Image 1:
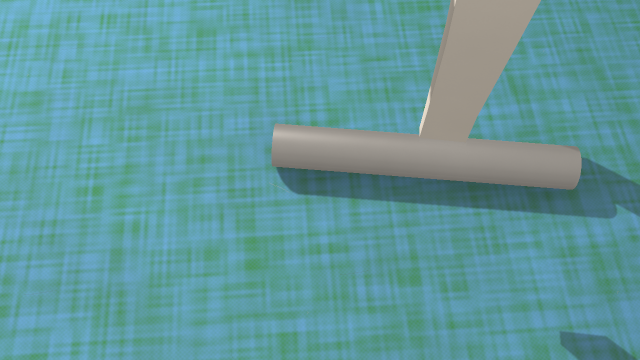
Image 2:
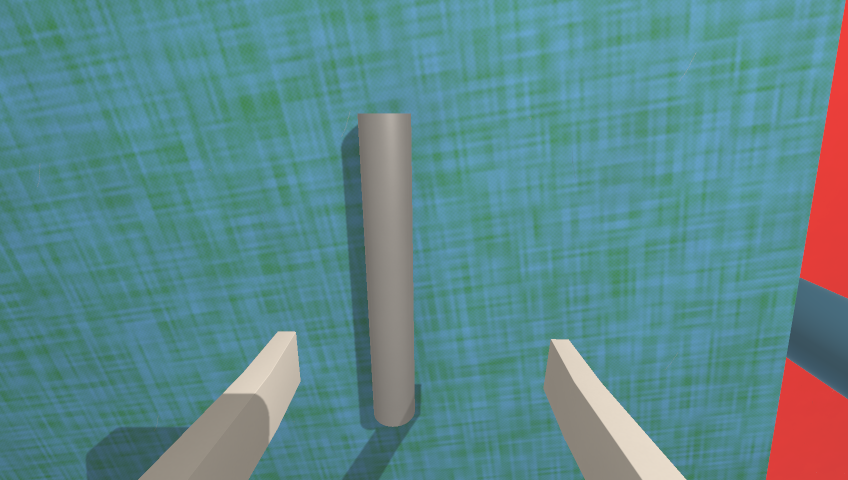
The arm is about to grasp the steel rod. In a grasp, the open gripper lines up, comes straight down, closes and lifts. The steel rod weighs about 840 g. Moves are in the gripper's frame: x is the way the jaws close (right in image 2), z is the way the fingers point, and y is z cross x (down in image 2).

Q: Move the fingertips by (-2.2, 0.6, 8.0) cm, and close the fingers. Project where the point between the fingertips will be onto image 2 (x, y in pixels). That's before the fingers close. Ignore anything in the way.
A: (388, 286)

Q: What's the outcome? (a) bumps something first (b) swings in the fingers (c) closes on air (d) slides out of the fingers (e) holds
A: e
